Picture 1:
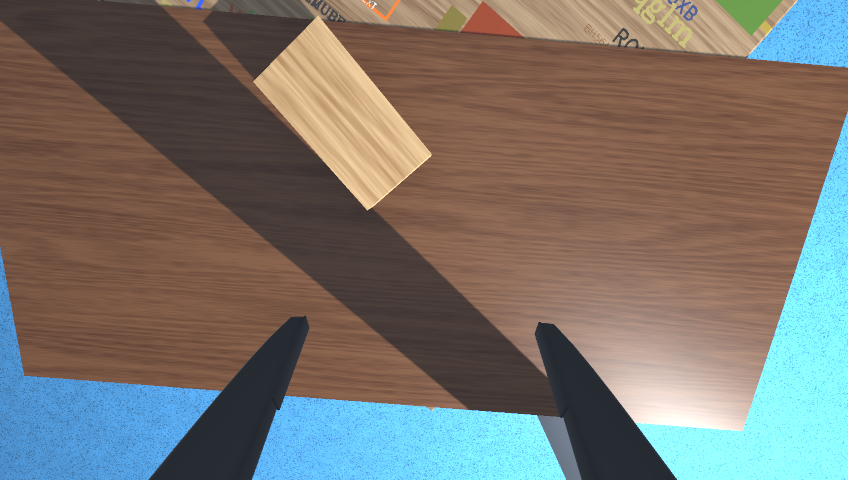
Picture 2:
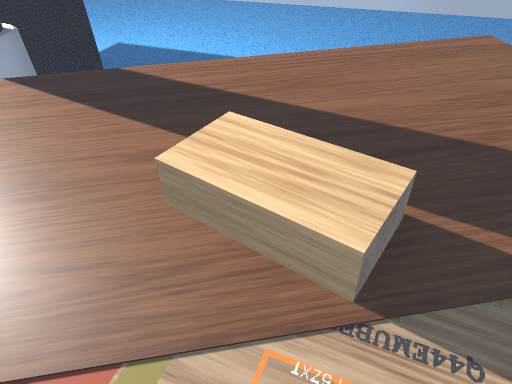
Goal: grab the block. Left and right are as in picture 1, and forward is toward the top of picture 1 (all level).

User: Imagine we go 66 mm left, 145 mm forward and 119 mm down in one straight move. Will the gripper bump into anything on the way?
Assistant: No
